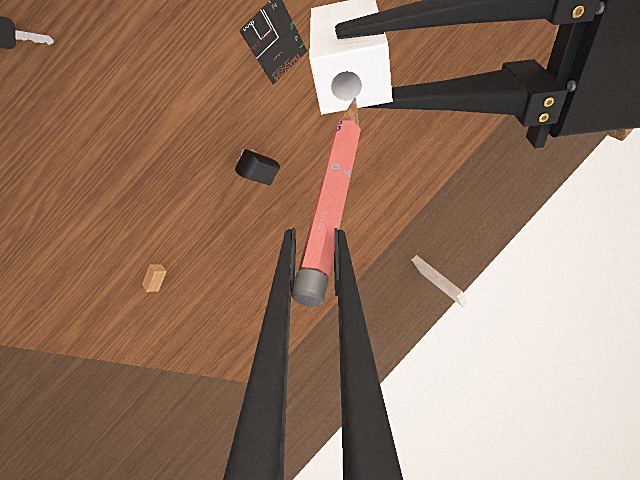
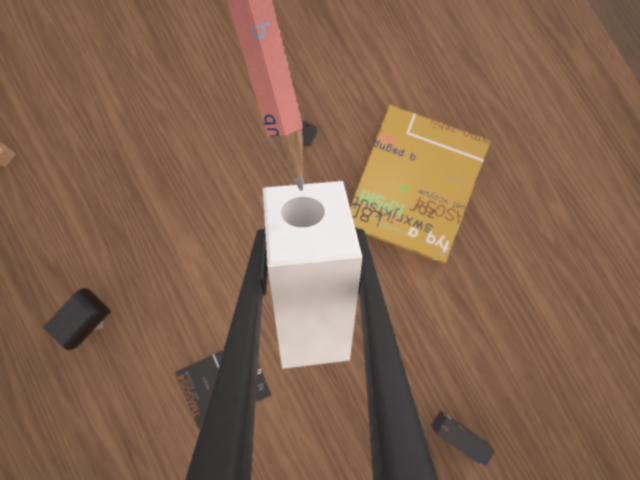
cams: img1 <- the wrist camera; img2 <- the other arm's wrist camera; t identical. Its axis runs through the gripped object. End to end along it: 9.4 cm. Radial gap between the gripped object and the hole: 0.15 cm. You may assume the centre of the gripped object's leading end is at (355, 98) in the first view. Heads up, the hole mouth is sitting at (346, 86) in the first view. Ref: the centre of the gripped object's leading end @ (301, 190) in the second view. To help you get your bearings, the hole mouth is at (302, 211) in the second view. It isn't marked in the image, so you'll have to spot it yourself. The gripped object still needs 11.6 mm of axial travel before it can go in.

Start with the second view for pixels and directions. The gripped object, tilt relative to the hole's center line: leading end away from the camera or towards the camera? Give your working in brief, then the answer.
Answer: If it were straight, the gripped object would be seen about 49° from end-on
It's seen about 63° from end-on
Its rear end leans 63 - 49 = 14° away from the camera, so its leading end points towards the camera
Answer: Towards

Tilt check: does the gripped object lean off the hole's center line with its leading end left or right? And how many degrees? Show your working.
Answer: Leading end at (301, 190)
30 mm back along its center line: (272, 83)
If it were straight, that would be at (297, 91)
The difference has a component of 25.5 px left
At about 4.22 px/mm, that's 25.5 / 4.22 = 6.0 mm
Its rear end leans asin(6.0 / 30) = 12° that way, so its leading end points right
Answer: 12 degrees right

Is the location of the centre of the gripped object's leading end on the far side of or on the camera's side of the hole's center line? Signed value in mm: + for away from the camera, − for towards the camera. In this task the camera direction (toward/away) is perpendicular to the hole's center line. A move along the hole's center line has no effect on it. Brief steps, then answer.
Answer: The second view: leading end at (301, 190), hole at (302, 211)
The first view: leading end at (355, 98), hole at (346, 86)
Let g be the gap along the axis, d the offset away from the second view's camera, and s the offset to the right in the second view
s ≈ -0.2 mm
In the second view it looks 6.1 mm out along the axis: 0.72 g + 0.7 d = 6.1
In the first view it looks 3.2 mm across the axis (right is positive): -1.0 d + 0.03 s = 3.2
Solving: g = 11.6 mm, d = -3.2 mm
Answer: -3.2

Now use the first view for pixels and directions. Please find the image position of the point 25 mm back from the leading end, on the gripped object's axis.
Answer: (344, 141)

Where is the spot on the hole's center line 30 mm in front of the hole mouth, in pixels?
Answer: (350, 121)

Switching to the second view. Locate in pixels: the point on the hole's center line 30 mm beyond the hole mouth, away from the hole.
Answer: (299, 127)

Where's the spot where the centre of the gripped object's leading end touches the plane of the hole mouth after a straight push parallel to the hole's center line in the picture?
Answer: (302, 218)

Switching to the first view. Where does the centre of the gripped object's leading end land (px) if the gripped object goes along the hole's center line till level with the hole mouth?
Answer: (353, 85)

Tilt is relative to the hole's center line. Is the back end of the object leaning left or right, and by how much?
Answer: Left, 14°

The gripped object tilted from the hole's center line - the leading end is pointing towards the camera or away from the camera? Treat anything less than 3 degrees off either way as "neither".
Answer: Towards
